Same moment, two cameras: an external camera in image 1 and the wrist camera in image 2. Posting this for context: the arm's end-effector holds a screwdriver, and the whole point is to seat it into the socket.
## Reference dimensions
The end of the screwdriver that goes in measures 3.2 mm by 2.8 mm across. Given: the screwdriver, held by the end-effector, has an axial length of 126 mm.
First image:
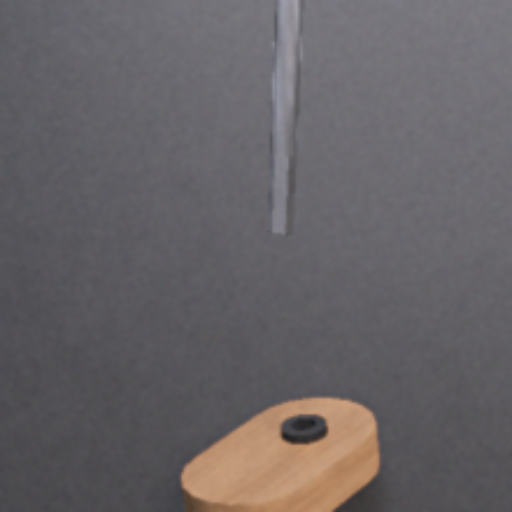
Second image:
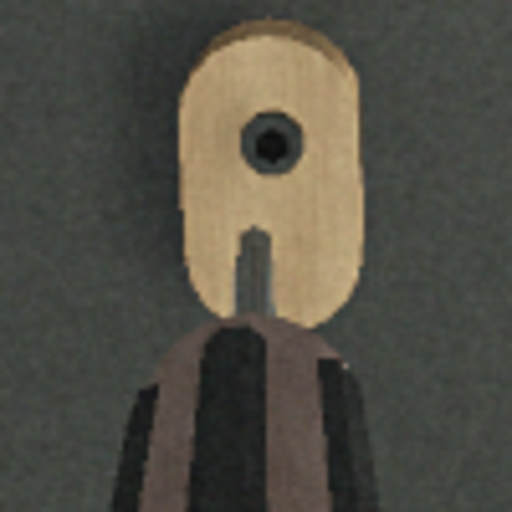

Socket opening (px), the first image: (303, 424)
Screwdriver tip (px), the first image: (279, 232)
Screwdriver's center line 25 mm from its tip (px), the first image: (288, 29)
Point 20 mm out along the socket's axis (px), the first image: (286, 283)
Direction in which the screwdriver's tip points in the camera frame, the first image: [-0.13, 0.93, 0.35]
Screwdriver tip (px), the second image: (254, 243)
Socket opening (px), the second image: (271, 146)
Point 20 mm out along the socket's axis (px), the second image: (259, 215)
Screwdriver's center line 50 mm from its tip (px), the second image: (252, 375)
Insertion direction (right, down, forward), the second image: [0.06, -0.43, 0.90]
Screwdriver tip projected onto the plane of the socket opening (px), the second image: (272, 147)
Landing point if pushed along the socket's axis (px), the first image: (303, 424)
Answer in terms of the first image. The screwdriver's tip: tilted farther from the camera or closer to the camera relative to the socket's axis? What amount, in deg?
Closer, 5°
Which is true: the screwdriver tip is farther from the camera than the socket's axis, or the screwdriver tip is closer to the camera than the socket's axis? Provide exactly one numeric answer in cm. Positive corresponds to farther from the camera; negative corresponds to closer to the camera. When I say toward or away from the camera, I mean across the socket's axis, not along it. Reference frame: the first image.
-0.01
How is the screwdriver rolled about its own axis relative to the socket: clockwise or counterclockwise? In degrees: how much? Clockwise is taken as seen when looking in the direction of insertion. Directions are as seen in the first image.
Can't tell exactly from this view: probably between 25° clockwise and 11° counterclockwise. A closer look or another angle would help.
